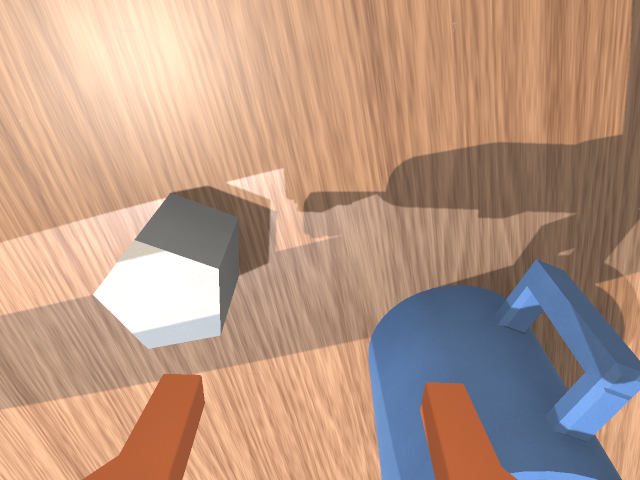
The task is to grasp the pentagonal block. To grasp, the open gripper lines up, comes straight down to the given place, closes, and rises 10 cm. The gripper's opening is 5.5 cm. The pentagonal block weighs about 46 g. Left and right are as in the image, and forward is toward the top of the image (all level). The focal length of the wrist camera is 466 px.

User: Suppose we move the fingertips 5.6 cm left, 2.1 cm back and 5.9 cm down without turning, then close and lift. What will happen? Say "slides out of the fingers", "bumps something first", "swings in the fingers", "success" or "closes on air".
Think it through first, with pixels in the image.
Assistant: Open fingertips: (101, 311) and (244, 315)
Their height above the table: 2.3 cm
Way in: clear.
The fingers overlap it by 1.6 cm from their tips.
Width at the pads: 3.1 cm
Once gripped, the pads press on it about 20° from head-on.
Weight: about 46 g
Center of mass: (179, 269), 1.8 cm horizontally from the middle of where it's gripped
The pads can hold that.
Answer: success

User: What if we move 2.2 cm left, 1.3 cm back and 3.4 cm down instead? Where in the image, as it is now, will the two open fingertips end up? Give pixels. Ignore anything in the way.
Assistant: (163, 338) and (331, 344)

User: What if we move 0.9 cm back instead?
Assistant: (207, 416) and (418, 423)
